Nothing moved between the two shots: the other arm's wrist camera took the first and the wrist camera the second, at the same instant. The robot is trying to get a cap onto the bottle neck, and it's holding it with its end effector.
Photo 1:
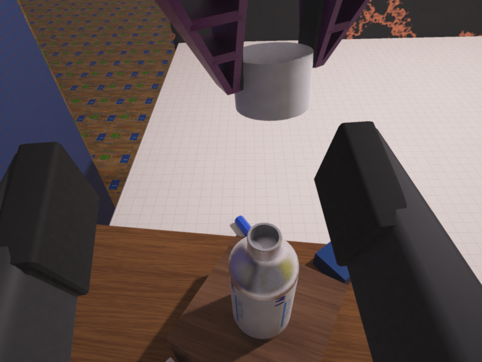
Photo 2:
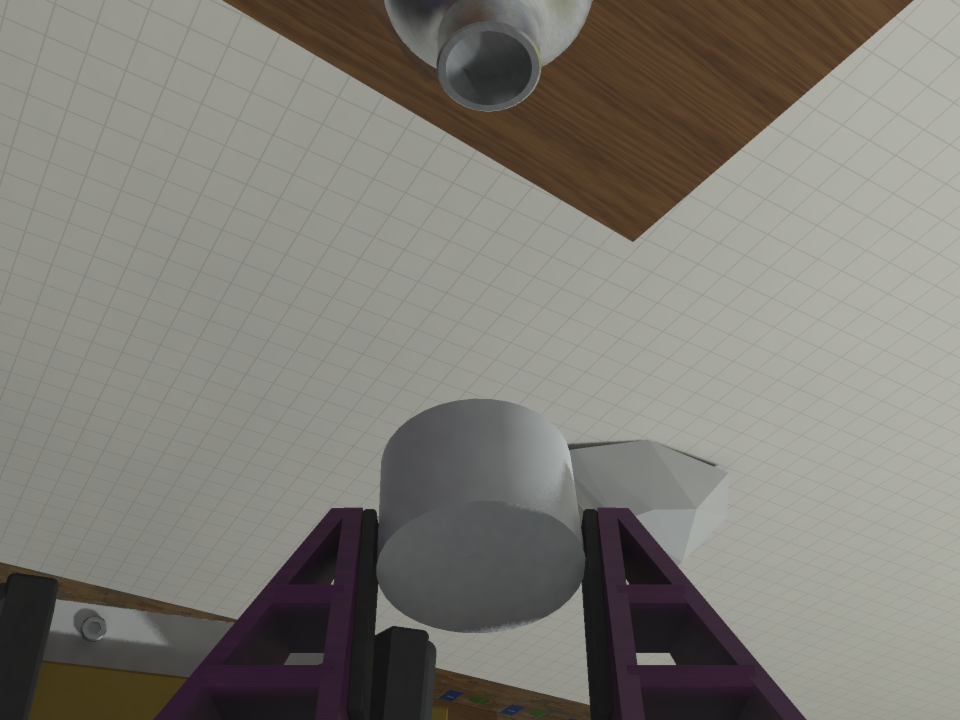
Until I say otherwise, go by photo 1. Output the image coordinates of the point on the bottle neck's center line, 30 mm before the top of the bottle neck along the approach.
(266, 198)

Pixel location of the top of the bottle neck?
(264, 236)

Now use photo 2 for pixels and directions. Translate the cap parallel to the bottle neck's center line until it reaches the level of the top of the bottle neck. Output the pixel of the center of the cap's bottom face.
(477, 90)

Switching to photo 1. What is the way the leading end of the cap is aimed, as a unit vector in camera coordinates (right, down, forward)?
[0.07, 0.81, 0.58]

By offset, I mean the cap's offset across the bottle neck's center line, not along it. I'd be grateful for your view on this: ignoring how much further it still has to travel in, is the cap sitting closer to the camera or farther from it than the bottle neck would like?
closer

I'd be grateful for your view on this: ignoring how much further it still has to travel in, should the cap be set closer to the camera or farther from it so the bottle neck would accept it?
farther

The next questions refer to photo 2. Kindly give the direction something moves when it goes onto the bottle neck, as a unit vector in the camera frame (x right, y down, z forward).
[0.00, -0.76, 0.65]

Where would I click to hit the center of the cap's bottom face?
(475, 466)

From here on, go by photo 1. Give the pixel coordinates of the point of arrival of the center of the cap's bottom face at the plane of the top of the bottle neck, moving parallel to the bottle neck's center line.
(265, 244)

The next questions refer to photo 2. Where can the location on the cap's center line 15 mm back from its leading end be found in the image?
(480, 557)

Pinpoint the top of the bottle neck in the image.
(488, 69)

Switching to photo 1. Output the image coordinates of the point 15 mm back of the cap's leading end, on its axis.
(271, 59)

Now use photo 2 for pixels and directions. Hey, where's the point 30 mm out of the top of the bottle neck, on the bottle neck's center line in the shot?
(489, 177)

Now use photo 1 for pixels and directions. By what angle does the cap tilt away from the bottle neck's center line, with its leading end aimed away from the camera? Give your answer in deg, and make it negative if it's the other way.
-9

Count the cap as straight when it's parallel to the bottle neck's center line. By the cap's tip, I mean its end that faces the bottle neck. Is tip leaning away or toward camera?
toward

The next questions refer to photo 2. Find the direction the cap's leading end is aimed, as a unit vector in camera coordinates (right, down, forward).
[-0.04, -0.65, 0.76]

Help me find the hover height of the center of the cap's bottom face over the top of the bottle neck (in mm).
83.0 mm

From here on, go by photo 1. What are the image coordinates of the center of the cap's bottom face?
(272, 105)

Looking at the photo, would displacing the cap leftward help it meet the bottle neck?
Yes
